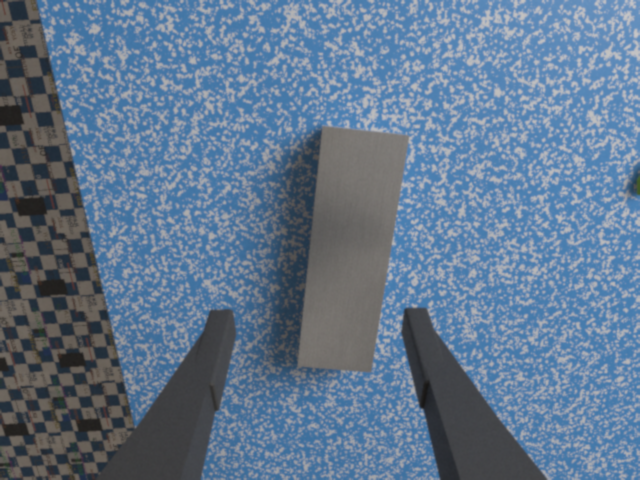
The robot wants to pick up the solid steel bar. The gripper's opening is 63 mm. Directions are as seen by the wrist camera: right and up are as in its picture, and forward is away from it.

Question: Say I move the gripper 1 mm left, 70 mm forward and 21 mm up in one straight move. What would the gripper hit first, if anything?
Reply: The solid steel bar

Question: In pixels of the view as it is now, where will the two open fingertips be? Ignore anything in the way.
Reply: [260, 259] and [376, 258]

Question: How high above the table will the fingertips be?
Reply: 21 mm

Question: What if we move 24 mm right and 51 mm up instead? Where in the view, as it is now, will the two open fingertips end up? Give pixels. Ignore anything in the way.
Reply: [297, 186] and [464, 184]

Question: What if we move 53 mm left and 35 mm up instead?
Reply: [93, 229] and [261, 228]
